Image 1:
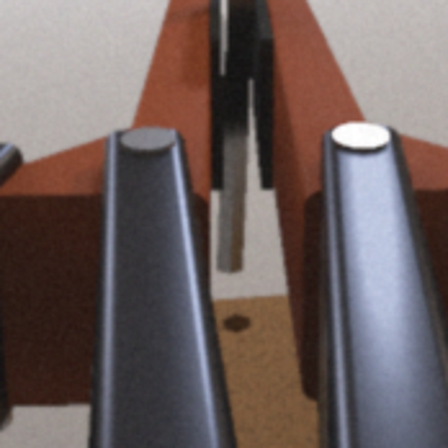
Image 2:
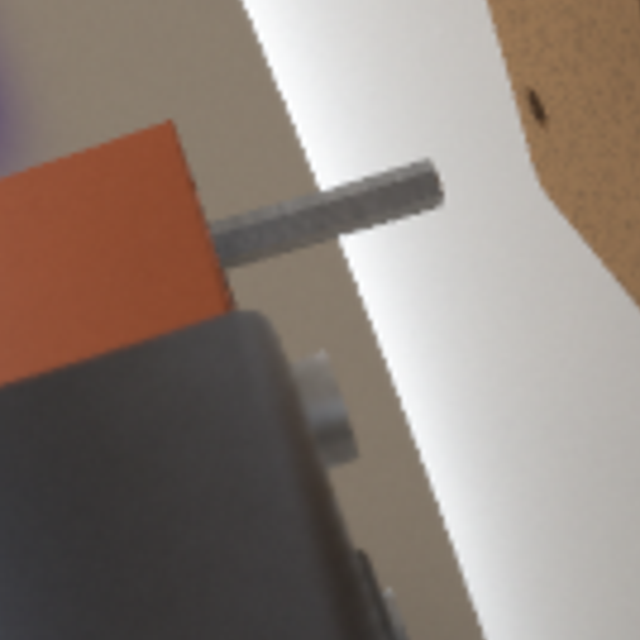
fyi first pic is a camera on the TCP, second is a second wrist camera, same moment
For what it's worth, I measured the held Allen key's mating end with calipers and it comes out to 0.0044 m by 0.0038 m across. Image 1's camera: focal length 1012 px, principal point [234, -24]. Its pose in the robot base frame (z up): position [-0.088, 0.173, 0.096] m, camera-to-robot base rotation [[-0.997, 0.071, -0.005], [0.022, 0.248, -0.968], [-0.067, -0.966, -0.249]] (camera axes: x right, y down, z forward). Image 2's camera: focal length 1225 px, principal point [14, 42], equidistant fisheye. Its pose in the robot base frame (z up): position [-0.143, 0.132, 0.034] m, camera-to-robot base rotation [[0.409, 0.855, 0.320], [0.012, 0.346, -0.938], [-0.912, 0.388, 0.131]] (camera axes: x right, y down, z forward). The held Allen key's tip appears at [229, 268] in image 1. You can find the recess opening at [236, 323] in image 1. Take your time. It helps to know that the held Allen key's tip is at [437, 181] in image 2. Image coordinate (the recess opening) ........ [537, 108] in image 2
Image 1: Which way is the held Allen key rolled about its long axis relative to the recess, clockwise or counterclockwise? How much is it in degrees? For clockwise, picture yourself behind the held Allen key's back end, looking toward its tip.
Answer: Hard to tell from this view: somewhere between 31.0° clockwise and 5.0° counterclockwise. I'd look again from closer, or from another side.
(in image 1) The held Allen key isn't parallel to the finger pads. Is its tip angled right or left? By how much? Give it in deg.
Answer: left, 2.7°
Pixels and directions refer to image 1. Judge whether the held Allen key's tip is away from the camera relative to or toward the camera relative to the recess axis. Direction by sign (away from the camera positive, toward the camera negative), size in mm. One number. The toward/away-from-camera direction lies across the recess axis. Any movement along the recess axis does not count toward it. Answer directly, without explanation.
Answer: -4
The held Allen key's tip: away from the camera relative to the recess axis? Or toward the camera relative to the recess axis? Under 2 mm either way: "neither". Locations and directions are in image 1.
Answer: toward
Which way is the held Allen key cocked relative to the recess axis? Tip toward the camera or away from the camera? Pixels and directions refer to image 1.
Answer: toward
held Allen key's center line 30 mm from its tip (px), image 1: [237, 70]
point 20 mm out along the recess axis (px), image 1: [227, 203]
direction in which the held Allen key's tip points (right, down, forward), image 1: [-0.04, 0.98, 0.21]
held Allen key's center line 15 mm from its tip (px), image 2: [274, 230]
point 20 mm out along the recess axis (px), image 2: [338, 195]
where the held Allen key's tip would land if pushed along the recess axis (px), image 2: [554, 128]
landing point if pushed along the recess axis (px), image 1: [234, 338]
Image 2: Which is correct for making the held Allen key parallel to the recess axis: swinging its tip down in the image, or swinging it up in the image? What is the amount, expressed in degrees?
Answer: up, 6.4°
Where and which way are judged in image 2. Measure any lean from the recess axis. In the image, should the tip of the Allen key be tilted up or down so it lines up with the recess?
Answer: up
